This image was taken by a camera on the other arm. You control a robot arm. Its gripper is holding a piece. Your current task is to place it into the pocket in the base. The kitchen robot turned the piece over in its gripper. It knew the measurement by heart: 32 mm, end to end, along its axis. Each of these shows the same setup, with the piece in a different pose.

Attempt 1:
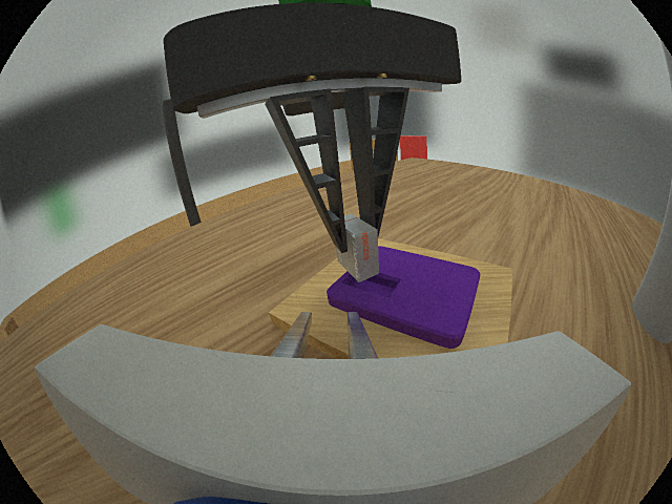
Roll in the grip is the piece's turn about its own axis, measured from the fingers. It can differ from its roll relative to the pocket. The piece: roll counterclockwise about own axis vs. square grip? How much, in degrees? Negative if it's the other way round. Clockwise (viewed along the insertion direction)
5
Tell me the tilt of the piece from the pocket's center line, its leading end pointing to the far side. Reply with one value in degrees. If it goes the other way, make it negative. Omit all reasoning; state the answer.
3
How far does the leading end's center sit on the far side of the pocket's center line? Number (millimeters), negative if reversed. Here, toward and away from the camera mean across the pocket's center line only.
5.7

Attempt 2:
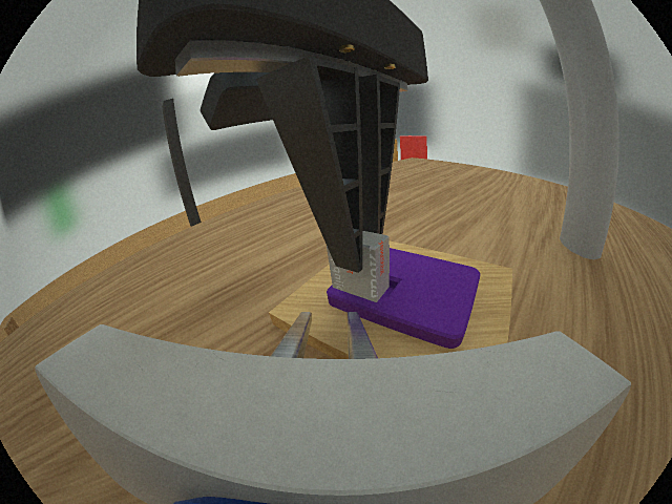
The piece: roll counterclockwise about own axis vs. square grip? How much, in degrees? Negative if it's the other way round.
0
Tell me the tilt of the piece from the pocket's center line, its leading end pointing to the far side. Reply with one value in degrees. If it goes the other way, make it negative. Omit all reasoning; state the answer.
0
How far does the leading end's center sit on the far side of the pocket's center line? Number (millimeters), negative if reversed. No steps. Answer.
-19.8

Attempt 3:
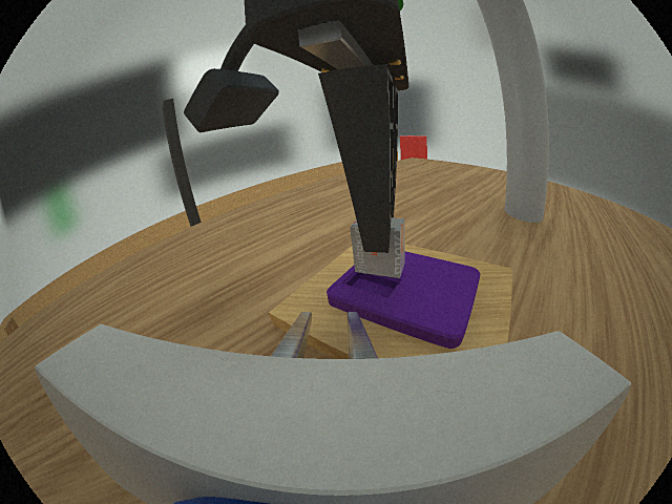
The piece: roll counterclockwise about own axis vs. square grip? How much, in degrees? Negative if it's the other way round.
-8
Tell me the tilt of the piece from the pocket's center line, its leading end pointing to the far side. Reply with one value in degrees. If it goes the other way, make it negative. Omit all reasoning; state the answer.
2
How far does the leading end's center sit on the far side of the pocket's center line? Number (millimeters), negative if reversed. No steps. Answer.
-0.8

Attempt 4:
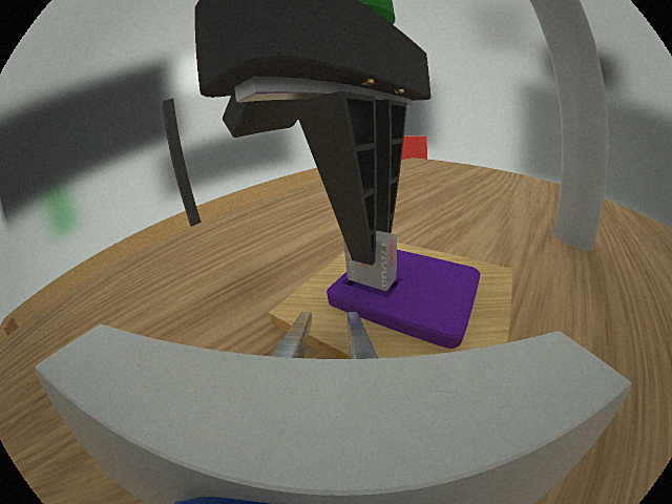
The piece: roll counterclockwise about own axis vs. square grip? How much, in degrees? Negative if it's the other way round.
0
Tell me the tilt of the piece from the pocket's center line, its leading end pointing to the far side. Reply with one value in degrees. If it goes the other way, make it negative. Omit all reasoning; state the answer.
0
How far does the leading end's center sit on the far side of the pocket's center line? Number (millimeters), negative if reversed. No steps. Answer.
0.0

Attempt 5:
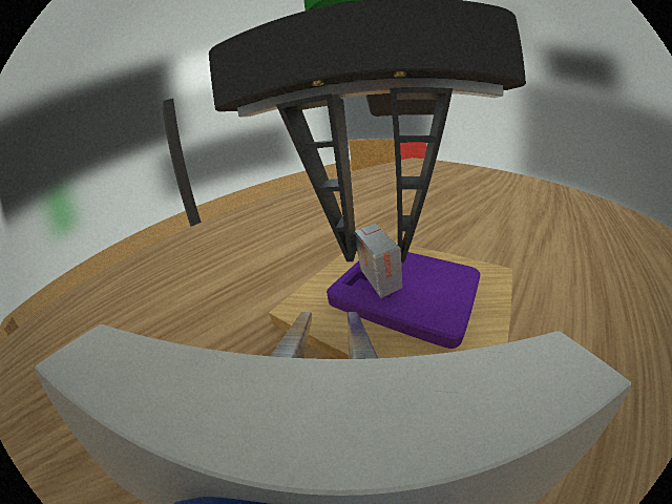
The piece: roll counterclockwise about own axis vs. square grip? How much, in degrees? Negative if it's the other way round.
32
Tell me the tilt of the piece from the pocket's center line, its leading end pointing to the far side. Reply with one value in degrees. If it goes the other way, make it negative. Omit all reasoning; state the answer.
10
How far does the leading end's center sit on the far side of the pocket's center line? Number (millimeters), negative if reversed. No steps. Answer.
-3.6

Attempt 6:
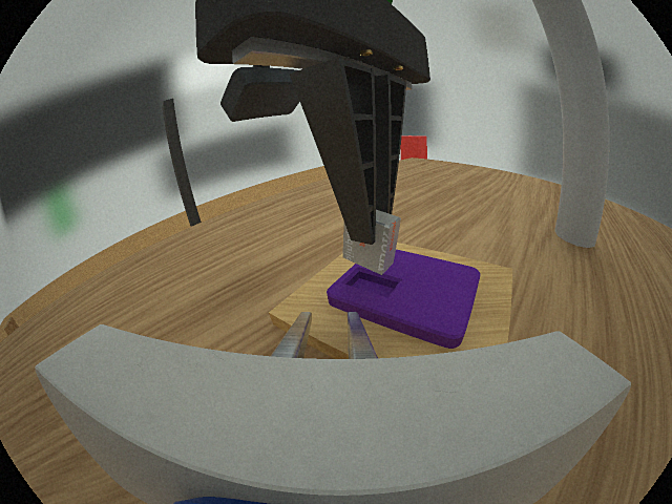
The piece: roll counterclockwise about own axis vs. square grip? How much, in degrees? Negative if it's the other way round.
-2
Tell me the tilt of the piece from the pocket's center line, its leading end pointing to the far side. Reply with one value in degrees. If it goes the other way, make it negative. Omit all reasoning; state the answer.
5
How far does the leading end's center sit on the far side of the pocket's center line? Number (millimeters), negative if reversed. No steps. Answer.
1.3

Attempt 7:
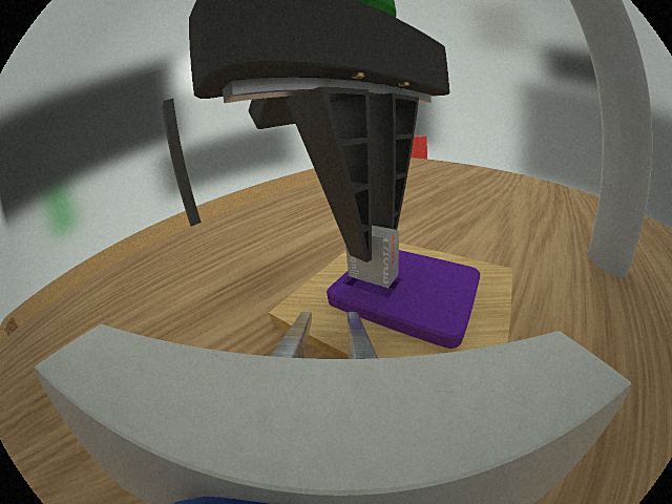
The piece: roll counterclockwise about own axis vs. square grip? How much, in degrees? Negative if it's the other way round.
12
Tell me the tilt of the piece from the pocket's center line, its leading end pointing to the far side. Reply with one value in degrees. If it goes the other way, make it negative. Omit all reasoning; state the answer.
0
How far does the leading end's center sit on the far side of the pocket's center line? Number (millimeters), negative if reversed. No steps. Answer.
-0.6

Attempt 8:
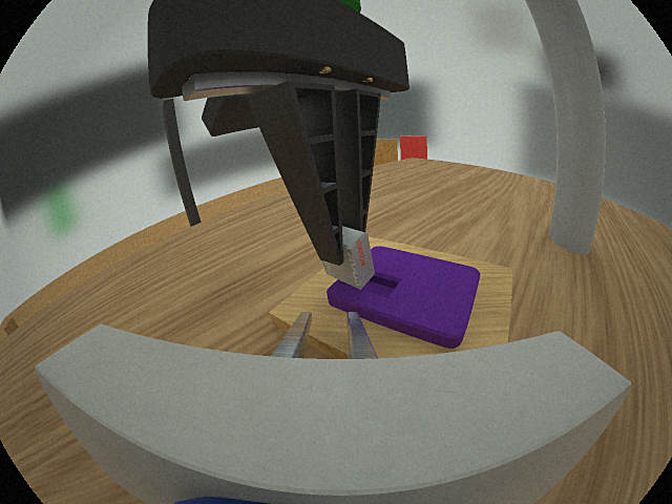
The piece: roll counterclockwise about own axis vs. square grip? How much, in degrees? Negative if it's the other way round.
-7
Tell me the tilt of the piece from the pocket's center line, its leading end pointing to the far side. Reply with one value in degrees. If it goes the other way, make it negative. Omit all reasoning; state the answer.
10
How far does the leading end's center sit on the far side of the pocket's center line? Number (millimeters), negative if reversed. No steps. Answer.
-1.1
